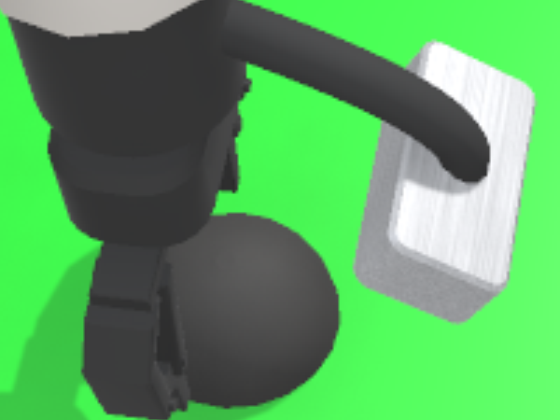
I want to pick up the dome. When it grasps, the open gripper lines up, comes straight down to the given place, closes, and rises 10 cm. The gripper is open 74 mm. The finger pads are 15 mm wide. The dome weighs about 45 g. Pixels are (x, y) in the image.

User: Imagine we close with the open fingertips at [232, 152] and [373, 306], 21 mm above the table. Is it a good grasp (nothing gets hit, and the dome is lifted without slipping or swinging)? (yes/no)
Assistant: no
